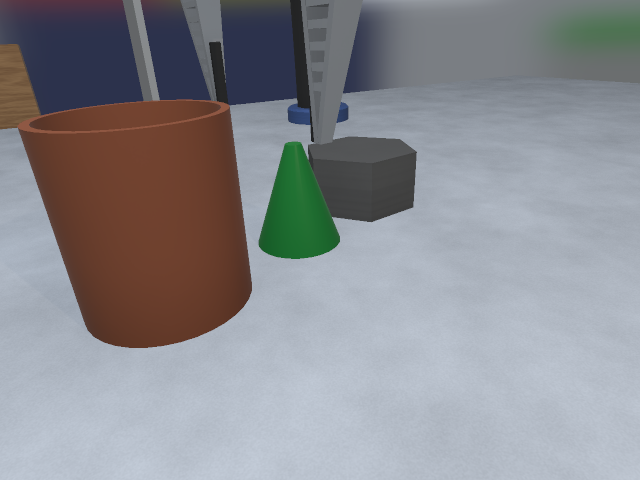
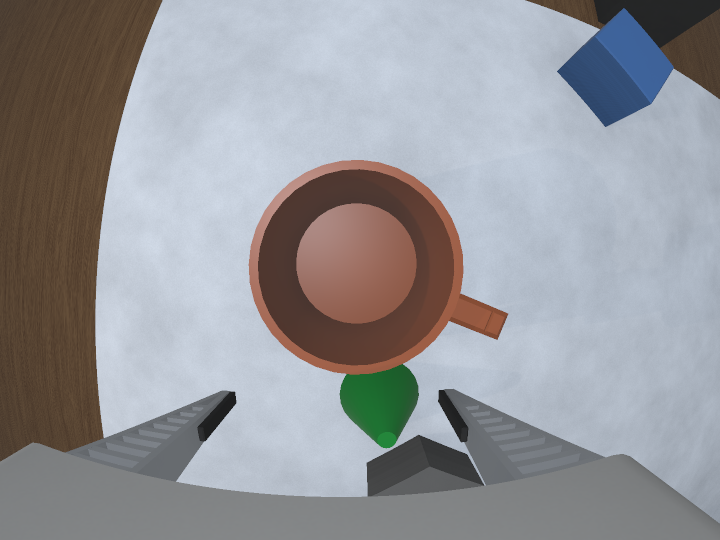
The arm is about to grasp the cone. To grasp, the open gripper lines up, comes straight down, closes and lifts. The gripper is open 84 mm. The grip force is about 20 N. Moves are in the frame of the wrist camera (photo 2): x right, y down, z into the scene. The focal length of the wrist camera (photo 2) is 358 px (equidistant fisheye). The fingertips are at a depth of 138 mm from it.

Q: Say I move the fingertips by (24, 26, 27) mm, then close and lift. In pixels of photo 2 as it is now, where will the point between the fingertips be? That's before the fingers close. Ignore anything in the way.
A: (388, 428)

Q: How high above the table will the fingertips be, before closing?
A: 49 mm

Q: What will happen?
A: It's held firmly, and lifts cleanly.
